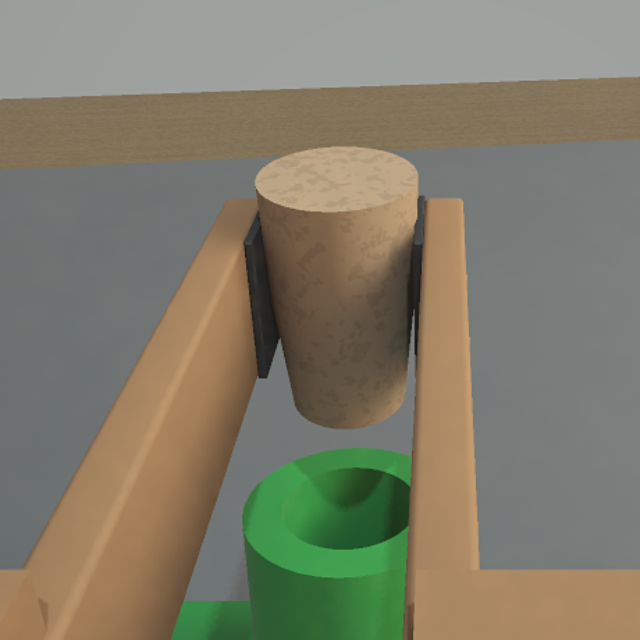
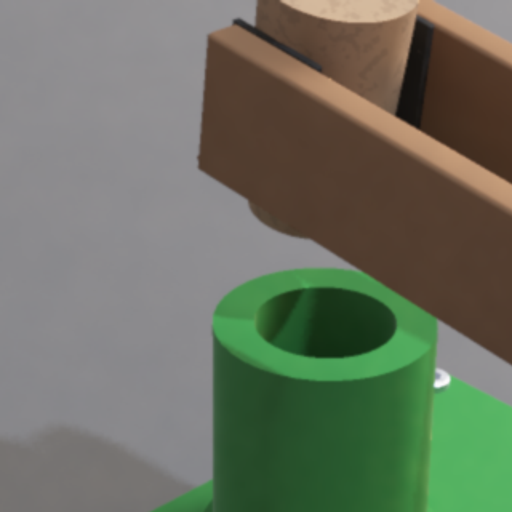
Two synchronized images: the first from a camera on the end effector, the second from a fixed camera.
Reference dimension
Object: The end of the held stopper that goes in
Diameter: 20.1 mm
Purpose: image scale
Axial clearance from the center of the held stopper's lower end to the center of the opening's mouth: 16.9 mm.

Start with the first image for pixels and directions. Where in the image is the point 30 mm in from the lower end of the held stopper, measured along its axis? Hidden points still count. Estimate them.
[339, 214]
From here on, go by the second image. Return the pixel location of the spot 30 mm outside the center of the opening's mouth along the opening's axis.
[331, 132]
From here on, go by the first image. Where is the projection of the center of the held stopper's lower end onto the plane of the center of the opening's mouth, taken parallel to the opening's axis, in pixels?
[353, 488]
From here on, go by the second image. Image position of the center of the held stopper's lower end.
[307, 206]
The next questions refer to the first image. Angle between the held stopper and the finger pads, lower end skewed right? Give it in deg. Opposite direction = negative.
0
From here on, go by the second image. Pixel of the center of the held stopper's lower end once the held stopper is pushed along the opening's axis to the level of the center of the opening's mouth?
[304, 310]
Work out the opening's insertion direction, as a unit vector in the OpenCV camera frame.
[-0.09, 0.84, 0.53]
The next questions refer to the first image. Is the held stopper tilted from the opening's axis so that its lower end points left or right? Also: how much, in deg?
right, 1 deg
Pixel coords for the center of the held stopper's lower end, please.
[349, 393]
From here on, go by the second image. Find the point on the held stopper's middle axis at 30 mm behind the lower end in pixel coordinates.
[334, 18]
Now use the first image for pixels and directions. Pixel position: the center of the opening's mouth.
[350, 505]
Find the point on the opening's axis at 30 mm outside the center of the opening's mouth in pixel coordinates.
[341, 326]
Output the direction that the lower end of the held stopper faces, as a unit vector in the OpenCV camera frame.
[0.00, 0.87, 0.49]
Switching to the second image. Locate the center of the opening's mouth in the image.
[325, 321]
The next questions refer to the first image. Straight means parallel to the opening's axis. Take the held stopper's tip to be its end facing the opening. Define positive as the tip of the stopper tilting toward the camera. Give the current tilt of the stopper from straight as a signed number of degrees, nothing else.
-8
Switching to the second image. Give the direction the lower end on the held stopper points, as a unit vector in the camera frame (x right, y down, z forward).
[-0.20, 0.78, 0.59]
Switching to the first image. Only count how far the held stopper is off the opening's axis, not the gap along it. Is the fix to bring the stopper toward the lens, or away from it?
Toward the lens, 4 mm.
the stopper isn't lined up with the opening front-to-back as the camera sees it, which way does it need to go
forward, toward the camera
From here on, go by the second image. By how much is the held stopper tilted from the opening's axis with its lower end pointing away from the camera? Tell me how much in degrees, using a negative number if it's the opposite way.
5
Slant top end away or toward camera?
away
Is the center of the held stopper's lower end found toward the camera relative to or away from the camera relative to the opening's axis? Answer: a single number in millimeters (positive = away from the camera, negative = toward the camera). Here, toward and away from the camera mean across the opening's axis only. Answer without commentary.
3
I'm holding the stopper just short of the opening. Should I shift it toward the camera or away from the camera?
I should shift it toward the camera.
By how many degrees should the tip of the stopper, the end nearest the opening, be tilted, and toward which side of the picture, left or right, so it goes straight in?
6° to the right
